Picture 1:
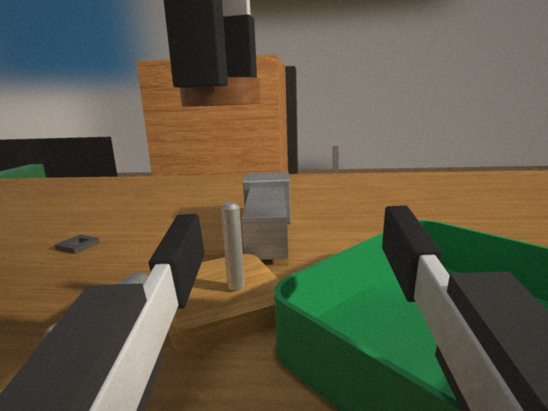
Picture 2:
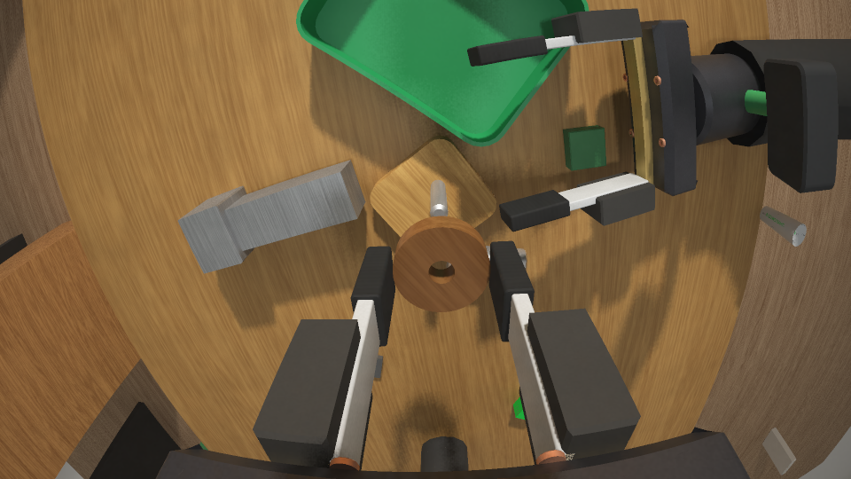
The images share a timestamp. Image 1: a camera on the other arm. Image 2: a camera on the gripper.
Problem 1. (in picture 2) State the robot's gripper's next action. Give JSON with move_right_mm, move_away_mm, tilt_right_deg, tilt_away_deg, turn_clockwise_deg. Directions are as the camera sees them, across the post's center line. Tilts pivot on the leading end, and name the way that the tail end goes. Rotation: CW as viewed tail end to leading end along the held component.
{"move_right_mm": -0.1, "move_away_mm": -0.1, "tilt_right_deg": 0, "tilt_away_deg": 0, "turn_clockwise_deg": 0}
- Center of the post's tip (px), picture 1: (229, 203)
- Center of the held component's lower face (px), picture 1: (222, 104)
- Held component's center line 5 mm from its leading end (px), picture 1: (221, 93)
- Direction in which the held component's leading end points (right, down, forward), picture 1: [0.04, 0.96, 0.28]
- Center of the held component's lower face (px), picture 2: (441, 258)
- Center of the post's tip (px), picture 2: (439, 214)
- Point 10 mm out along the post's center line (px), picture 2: (439, 221)
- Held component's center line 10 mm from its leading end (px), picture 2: (441, 271)
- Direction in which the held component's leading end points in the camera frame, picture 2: [0.02, -0.42, 0.91]
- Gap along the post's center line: 48 mm
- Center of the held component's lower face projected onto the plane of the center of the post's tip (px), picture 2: (439, 214)
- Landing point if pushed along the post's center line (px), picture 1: (229, 203)
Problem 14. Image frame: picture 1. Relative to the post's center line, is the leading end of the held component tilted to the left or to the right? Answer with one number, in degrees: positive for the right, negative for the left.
0
